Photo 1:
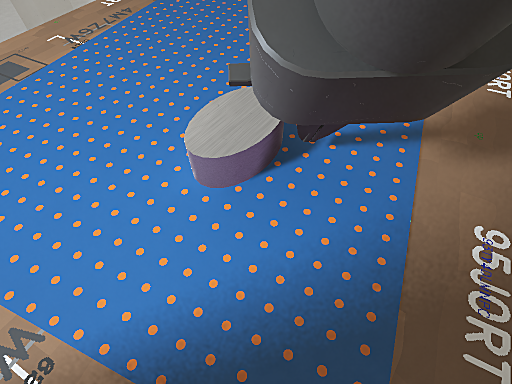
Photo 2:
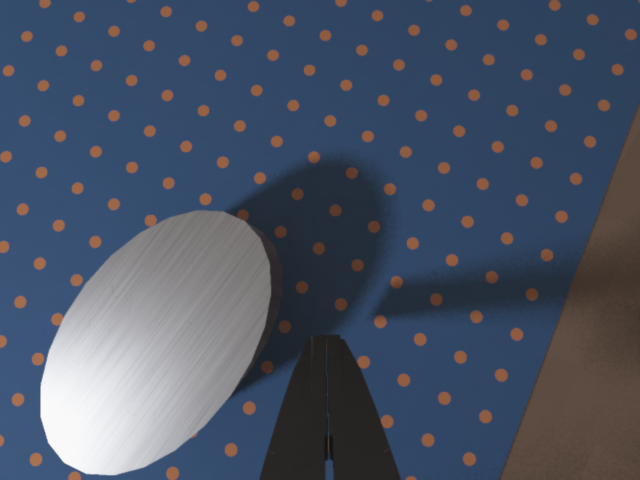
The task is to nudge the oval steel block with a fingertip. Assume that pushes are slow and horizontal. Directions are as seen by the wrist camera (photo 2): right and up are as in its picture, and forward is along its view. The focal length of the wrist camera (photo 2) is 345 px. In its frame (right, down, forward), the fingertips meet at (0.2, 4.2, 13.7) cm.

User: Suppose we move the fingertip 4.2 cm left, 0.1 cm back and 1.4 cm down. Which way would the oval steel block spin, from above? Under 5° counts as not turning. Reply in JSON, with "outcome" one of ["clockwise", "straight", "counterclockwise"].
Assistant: {"outcome": "clockwise"}
